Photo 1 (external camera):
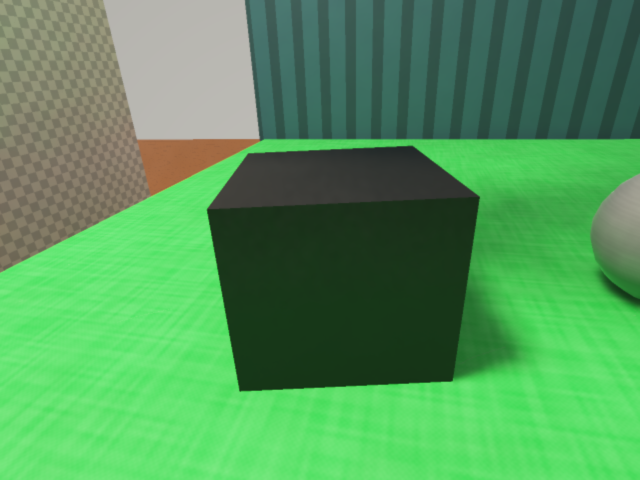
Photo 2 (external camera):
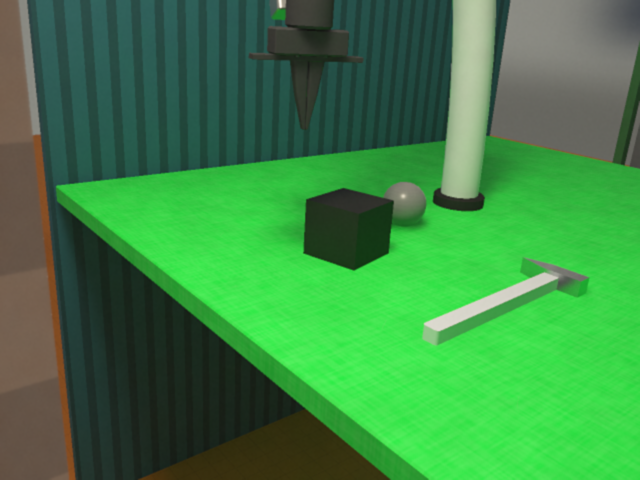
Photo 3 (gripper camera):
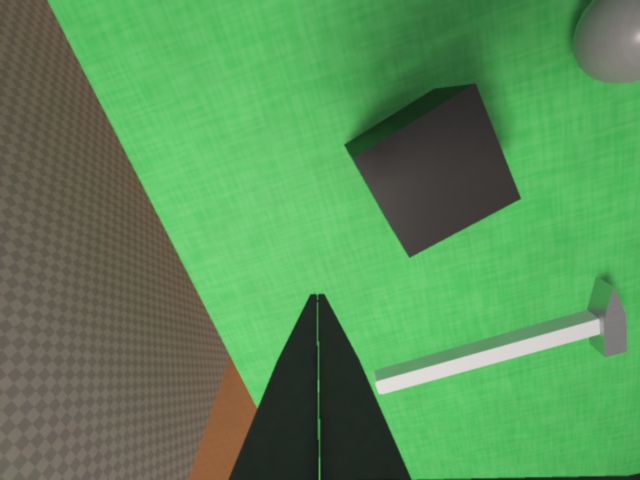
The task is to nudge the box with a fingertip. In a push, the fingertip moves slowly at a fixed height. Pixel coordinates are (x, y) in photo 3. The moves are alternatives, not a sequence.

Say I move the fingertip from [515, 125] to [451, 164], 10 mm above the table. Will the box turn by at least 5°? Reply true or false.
true

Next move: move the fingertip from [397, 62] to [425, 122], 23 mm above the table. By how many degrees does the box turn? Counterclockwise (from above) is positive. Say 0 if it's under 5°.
-17

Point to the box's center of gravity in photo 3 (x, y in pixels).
[422, 168]
